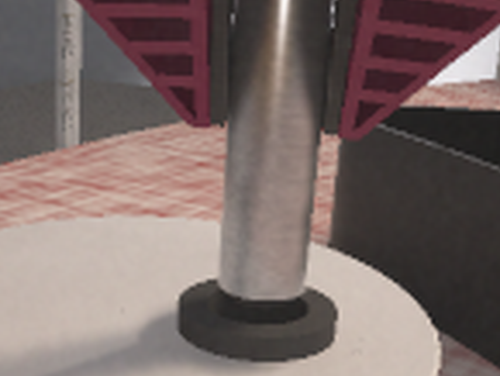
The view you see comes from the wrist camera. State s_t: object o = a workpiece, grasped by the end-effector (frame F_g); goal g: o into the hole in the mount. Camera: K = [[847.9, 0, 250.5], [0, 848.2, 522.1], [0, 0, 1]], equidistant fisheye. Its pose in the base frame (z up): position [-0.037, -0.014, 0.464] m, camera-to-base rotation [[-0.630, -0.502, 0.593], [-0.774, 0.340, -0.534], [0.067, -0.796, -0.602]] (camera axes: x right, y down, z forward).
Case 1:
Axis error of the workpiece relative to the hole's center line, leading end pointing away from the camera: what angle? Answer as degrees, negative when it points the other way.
0

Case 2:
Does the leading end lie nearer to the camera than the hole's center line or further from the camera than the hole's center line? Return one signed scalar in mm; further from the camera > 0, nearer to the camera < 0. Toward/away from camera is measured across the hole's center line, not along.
+0.4

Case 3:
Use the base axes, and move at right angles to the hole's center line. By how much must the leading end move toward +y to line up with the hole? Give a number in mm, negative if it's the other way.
+0.5

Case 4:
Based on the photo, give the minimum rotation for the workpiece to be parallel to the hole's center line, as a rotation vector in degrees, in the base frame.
[0, 0, 0]

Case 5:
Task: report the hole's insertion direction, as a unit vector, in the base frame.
[0.00, 0.00, -1.00]

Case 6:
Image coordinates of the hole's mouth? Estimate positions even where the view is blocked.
[258, 304]

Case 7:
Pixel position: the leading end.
[260, 296]

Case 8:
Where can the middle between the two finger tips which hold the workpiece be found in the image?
[275, 113]

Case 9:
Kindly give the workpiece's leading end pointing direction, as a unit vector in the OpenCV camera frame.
[-0.07, 0.79, 0.60]

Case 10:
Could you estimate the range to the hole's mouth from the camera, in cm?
13.1 cm

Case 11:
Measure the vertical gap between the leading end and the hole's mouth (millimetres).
1.2 mm

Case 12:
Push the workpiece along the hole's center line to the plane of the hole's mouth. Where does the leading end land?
[260, 303]
